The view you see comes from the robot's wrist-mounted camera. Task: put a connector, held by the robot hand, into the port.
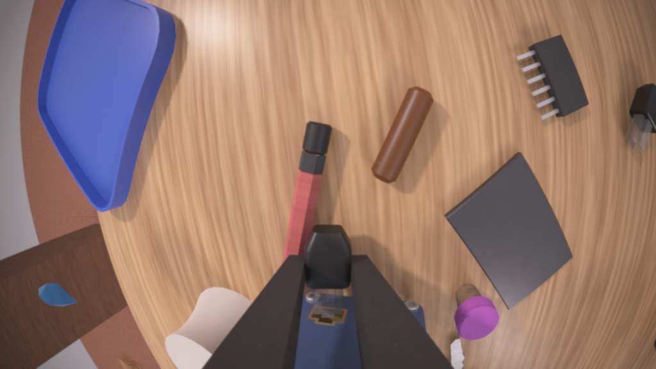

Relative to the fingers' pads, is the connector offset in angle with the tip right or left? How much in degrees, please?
0°
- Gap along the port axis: 1 mm
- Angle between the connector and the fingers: 90°
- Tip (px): (327, 309)
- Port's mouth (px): (327, 314)
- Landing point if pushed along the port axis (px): (327, 311)
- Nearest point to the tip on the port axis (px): (327, 312)
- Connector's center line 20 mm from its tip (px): (327, 269)
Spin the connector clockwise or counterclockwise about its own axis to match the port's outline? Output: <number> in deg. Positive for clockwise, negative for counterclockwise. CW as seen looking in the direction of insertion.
+13
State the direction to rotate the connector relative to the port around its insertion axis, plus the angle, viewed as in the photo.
clockwise, 13°
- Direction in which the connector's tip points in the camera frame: [0.00, 0.98, 0.19]
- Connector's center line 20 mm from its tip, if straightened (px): (327, 269)
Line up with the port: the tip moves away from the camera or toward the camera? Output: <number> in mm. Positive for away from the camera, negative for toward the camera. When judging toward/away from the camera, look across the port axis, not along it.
-2
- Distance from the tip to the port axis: 2 mm
